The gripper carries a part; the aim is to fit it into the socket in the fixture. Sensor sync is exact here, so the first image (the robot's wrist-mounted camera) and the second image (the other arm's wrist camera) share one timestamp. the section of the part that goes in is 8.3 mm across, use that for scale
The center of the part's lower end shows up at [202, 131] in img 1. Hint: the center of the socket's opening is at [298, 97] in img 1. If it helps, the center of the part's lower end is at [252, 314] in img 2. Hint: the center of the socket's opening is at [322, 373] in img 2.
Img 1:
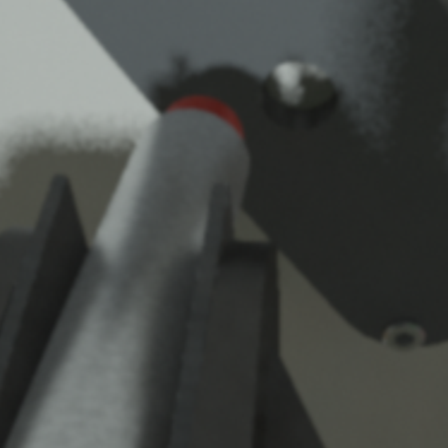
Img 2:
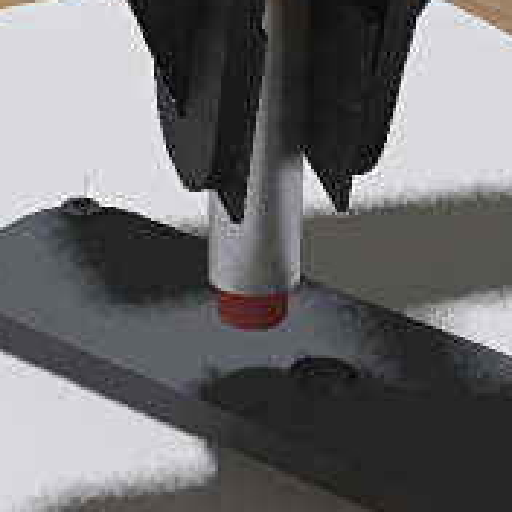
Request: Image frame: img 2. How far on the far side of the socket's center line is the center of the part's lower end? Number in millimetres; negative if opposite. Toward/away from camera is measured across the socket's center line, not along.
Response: -2.6
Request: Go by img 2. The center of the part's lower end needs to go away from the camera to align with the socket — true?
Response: yes
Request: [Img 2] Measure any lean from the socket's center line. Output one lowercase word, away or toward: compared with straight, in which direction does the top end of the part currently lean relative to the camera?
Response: away
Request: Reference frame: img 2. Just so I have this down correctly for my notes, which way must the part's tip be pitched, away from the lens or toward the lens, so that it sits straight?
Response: Away
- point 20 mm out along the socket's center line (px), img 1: [285, 209]
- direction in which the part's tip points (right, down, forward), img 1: [0.04, -0.41, 0.91]
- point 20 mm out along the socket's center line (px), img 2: [334, 226]
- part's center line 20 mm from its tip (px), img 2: [256, 159]
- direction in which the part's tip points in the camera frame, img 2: [-0.01, 0.88, 0.47]
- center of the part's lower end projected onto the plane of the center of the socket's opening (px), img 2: [248, 379]
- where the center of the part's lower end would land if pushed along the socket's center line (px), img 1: [215, 87]
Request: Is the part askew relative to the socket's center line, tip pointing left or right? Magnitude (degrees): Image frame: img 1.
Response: right, 1°
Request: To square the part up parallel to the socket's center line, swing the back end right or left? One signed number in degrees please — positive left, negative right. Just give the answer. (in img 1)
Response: -1
